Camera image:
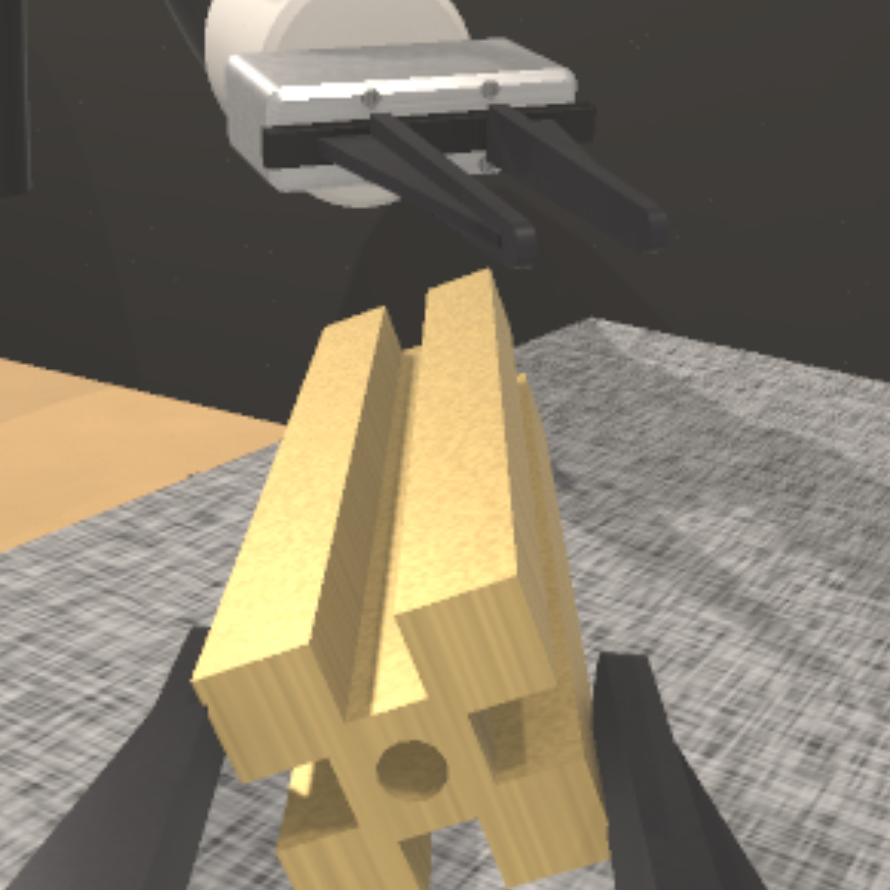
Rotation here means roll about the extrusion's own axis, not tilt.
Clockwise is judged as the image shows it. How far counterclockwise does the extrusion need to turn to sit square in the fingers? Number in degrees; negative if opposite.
-23.5
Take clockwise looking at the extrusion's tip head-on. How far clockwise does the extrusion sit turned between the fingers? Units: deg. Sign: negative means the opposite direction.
23.5
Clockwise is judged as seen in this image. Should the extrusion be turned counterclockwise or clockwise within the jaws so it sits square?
Clockwise
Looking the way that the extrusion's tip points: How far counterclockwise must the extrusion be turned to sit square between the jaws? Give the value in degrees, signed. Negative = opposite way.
-23.5
